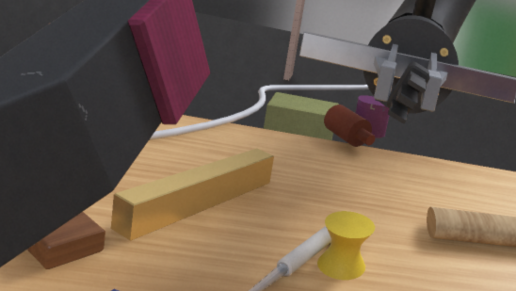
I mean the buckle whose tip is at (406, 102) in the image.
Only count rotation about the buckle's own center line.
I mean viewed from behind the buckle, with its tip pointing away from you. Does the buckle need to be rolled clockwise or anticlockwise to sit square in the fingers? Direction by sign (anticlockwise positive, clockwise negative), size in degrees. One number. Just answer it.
-19
